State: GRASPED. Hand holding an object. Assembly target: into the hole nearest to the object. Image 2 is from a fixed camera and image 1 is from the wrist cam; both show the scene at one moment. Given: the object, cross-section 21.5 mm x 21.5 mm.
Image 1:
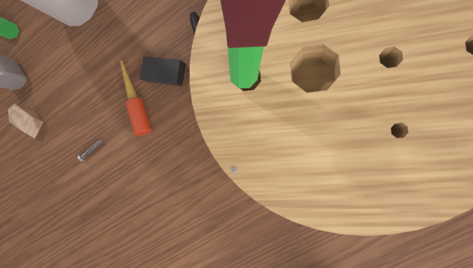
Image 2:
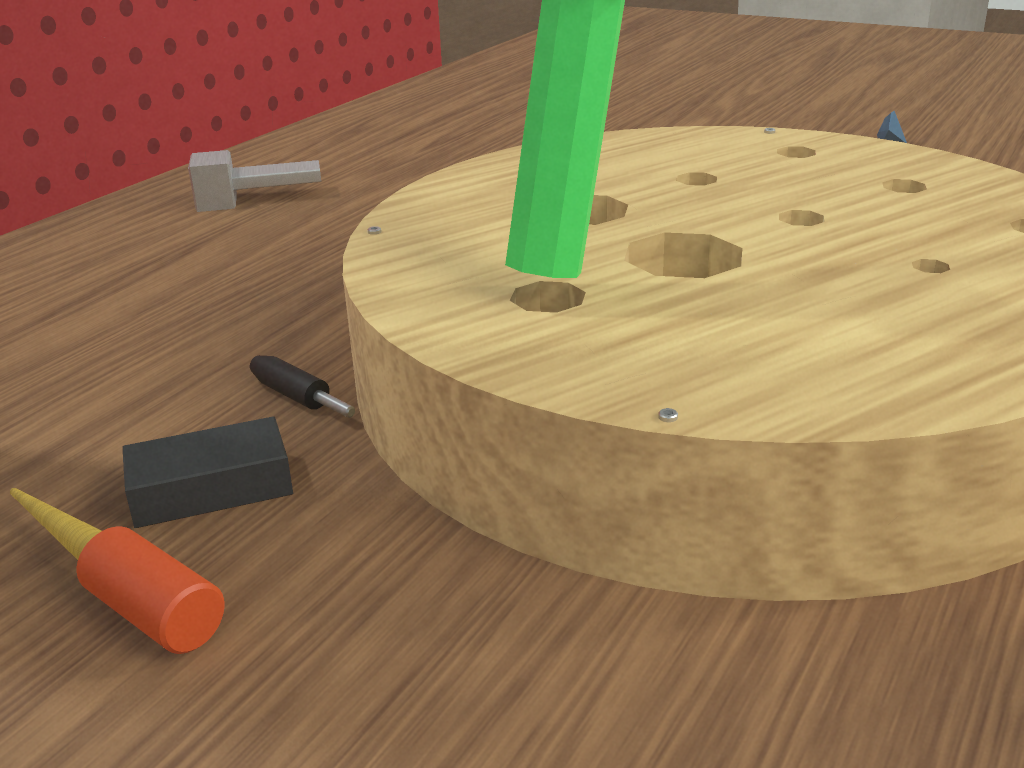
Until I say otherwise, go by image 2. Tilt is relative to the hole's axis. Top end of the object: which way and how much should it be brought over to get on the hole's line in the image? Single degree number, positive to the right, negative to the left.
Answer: -9°
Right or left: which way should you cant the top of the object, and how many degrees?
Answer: Left, 9 degrees
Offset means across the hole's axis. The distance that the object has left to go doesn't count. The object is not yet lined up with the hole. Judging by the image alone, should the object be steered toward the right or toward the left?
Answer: Toward the right
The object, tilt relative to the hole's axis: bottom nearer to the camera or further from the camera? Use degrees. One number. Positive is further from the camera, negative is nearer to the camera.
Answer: -12
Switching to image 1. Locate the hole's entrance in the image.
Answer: [247, 77]
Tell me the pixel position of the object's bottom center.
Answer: [243, 75]
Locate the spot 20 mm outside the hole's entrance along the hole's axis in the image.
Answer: [242, 71]
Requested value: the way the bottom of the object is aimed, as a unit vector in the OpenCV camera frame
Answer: [0.01, 0.15, 0.99]
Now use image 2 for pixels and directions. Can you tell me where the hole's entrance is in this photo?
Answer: [547, 296]
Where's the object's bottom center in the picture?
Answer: [543, 269]
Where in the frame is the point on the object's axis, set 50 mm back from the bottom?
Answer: [569, 95]
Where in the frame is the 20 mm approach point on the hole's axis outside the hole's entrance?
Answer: [546, 233]
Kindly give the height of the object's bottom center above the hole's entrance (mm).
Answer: 9.2 mm
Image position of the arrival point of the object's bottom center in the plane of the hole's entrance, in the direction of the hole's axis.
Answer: [543, 297]
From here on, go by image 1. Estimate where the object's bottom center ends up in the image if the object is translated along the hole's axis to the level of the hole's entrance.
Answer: [246, 78]
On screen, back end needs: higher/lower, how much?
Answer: Lower, 6°
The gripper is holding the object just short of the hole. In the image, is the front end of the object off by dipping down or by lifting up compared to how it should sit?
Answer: down
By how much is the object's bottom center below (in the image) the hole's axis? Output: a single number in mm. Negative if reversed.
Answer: 0.2
